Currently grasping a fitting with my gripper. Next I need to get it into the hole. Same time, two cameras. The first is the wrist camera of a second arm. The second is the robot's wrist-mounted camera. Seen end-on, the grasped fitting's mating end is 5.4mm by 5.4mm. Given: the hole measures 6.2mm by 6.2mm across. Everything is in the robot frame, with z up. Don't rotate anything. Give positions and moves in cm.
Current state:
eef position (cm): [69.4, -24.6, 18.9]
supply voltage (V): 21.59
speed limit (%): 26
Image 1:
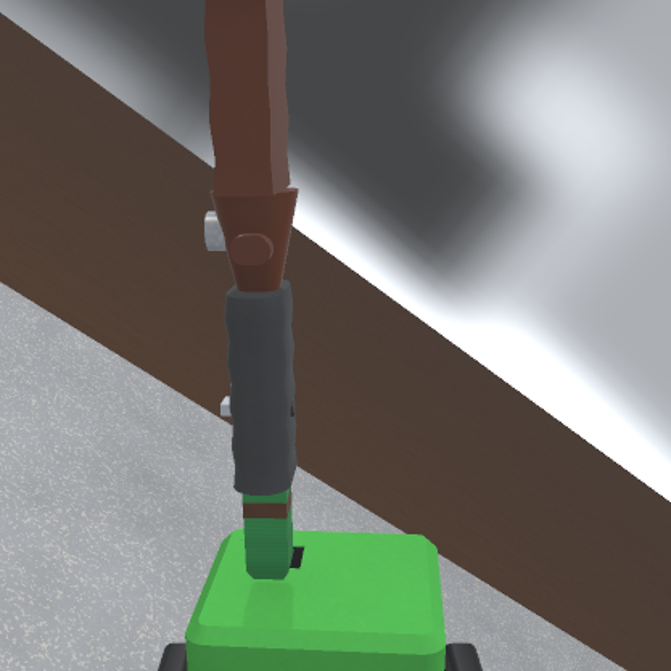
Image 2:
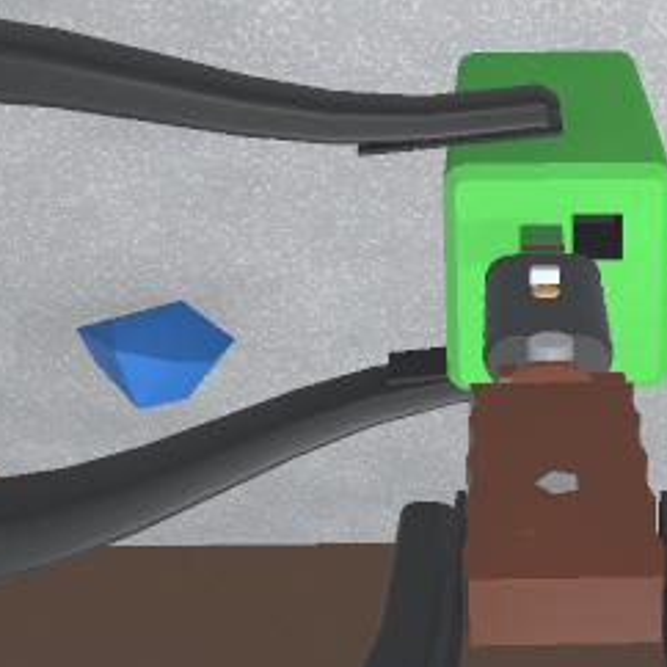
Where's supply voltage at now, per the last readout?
21.59 V
